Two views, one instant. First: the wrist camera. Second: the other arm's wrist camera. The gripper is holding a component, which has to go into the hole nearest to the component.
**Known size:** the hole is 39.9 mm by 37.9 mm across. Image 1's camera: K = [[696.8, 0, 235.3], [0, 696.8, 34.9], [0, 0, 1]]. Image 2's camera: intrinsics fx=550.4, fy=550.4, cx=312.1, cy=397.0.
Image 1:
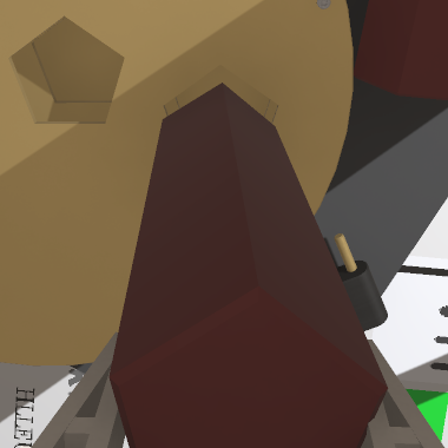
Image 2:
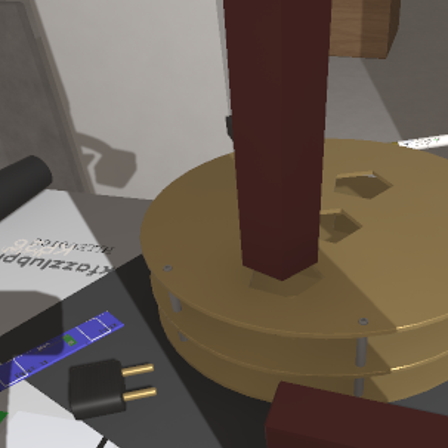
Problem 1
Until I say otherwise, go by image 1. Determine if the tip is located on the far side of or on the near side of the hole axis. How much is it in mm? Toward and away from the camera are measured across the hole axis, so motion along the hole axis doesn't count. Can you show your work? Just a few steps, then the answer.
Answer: Image 1: tip at [217, 139], hole at [221, 123]
Image 2: tip at [279, 258], hole at [285, 274]
Let g be the gap along the axis, d the offset away from image 1's camera, and s the offset to the right in image 1
s ≈ -0.6 mm
In image 1 it looks 5.4 mm out along the axis: 0.3 g + 0.95 d = 5.4
In image 2 it looks 8.3 mm out along the axis: 0.83 g + 0.16 d - 0.54 s = 8.3
Solving: g = 9.1 mm, d = 2.8 mm
Final answer: 2.8 mm to the far side
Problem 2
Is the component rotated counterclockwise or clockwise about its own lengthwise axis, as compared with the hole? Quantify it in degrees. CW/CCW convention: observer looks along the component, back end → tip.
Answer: 5° clockwise
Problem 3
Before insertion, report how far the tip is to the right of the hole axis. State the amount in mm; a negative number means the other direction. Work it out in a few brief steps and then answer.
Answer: Tip at [217, 139], hole at [221, 123]
Gap along the axis ≈ 9.1 mm
Pushed straight in, it lands at [218, 131]
Its miss has a component of 1.7 px left
Scale that way ≈ 2.88 px/mm
Offset = 1.7 / 2.88 = 0.6 mm
Final answer: -0.6
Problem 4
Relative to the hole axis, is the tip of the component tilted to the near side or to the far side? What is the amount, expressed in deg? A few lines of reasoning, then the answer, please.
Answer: If it were straight, the component would be seen about 19° from end-on
It's seen about 16° from end-on
Its back end leans 19 - 16 = 3° to the near side, so its tip points to the far side
Final answer: 3° to the far side
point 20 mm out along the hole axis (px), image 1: [219, 142]
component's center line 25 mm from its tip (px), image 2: [278, 214]
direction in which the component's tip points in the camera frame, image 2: [-0.04, 0.63, 0.77]
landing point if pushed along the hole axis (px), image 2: [280, 273]
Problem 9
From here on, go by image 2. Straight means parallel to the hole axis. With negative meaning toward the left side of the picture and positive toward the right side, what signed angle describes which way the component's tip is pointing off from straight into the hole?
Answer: -2°
